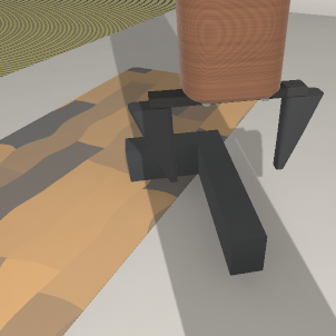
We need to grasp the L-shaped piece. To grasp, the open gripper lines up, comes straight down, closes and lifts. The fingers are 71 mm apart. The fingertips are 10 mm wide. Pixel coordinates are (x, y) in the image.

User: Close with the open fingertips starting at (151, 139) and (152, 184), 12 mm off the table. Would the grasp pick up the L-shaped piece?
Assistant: Yes.
